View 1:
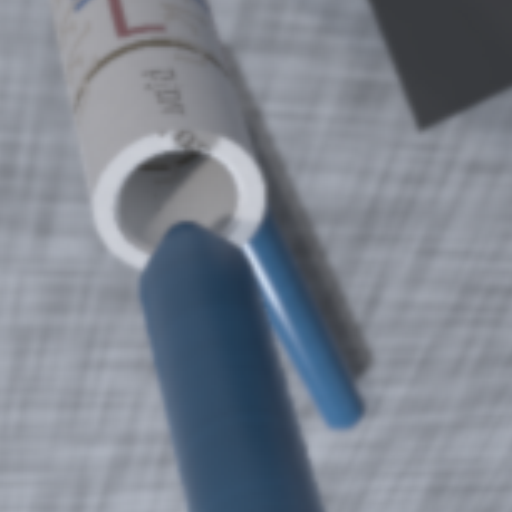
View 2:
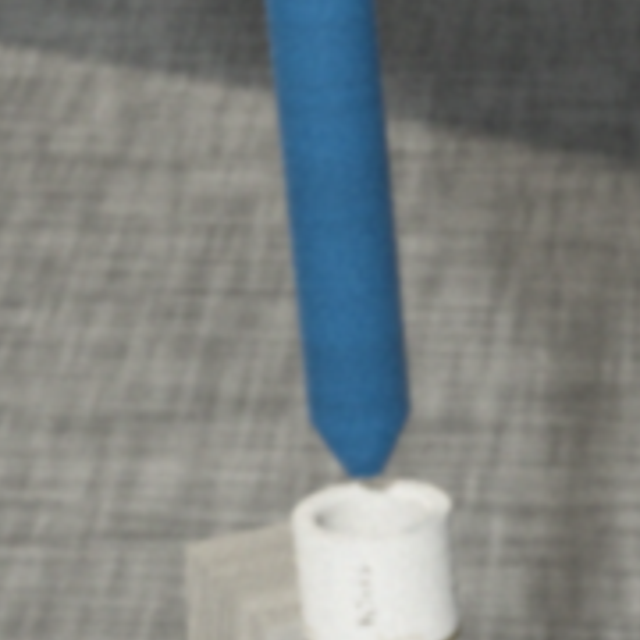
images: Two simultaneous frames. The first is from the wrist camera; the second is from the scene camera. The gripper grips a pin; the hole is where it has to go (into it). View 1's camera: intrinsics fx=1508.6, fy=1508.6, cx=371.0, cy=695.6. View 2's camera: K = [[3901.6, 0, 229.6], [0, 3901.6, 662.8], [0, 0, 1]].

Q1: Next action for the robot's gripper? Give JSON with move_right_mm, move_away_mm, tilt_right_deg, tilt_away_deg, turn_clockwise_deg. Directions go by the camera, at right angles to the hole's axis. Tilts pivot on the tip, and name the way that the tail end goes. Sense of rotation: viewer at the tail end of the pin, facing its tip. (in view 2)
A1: {"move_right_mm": 0.1, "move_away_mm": 0.2, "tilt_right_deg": 0, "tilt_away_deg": -1, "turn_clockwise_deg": 0}
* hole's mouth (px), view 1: [180, 205]
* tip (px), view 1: [185, 238]
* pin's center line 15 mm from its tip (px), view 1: [225, 392]
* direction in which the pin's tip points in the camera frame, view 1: [-0.23, -0.80, 0.55]
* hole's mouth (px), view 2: [371, 510]
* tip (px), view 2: [365, 471]
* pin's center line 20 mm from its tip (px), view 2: [341, 216]
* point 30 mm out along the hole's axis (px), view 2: [334, 128]
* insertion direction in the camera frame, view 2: [0.10, 0.90, 0.42]
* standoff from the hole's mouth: 3.3 mm
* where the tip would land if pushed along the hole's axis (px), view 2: [369, 512]
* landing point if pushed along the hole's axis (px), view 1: [177, 207]
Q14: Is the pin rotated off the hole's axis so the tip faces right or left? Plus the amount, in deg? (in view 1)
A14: 0 deg
